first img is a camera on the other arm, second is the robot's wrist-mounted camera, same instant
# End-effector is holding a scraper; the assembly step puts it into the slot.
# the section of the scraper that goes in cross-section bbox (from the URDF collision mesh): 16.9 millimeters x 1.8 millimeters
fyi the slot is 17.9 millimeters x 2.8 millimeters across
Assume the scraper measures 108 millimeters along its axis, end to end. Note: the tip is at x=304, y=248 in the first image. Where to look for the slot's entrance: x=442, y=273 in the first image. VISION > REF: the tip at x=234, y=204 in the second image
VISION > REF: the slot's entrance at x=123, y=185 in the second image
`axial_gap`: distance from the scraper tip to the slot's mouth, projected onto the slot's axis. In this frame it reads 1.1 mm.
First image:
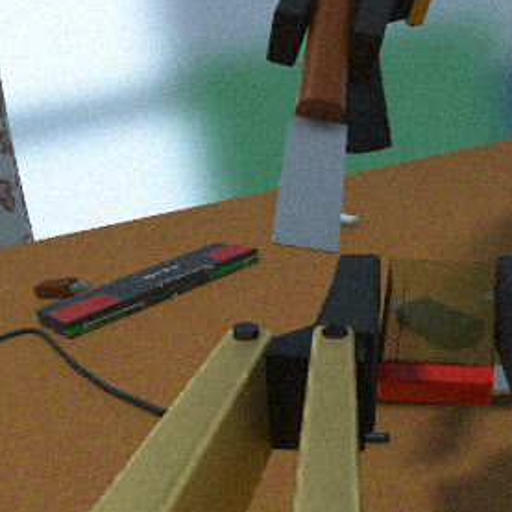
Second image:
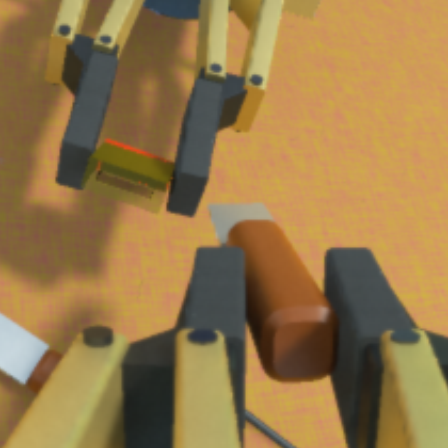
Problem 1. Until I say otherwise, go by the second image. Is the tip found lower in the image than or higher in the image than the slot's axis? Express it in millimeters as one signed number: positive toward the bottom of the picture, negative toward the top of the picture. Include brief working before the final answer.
Tip at x=234, y=204, slot at x=123, y=185
Gap along the axis ≈ 1.1 mm
Pushed straight in, it lands at x=235, y=203
Its miss has a component of 18.3 px toward the bottom of the picture
Scale that way ≈ 3.17 px/mm
Offset = 18.3 / 3.17 = 5.8 mm
Answer: +5.8
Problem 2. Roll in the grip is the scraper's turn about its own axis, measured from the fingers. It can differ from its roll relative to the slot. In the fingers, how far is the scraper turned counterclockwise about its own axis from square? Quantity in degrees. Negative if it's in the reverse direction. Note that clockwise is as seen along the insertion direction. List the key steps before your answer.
Across its tip, its midline runs from x=207, y=205 to x=262, y=204
Square in the fingers, that would run from x=207, y=205 to x=262, y=204
So it's rolled about 0°
Answer: 0
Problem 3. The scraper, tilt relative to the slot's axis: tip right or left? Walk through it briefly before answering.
Tip at x=234, y=204
50 mm back along its center line: x=257, y=252
If it were straight, that would be at x=234, y=256
The difference has a component of 23.0 px right
At about 4.13 px/mm, that's 23.0 / 4.13 = 5.6 mm
Its rear end leans asin(5.6 / 50) = 6° that way, so its tip points left
Answer: Left
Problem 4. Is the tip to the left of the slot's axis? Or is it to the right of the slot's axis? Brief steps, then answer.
Tip at x=234, y=204, slot at x=123, y=185
Gap along the axis ≈ 1.1 mm
Pushed straight in, it lands at x=235, y=203
Its miss has a component of 110.8 px right
Scale that way ≈ 3.26 px/mm
Offset = 110.8 / 3.26 = 34.0 mm
Answer: Right
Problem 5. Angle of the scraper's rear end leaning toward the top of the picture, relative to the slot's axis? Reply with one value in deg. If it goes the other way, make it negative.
+1
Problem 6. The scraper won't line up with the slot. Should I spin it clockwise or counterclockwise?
Spin it 18° clockwise.
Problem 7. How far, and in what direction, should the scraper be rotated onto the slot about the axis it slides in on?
18 degrees clockwise
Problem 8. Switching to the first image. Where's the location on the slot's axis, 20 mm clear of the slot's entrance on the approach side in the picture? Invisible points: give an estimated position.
x=447, y=211
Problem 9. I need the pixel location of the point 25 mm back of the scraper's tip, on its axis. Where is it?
x=312, y=172
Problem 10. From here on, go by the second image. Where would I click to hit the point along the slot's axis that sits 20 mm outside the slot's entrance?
x=113, y=201
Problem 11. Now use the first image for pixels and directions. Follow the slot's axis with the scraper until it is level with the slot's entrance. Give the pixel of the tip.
x=304, y=251
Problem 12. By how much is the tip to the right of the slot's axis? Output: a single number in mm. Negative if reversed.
-34.5
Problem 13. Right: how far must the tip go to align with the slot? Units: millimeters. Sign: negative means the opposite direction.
+34.5
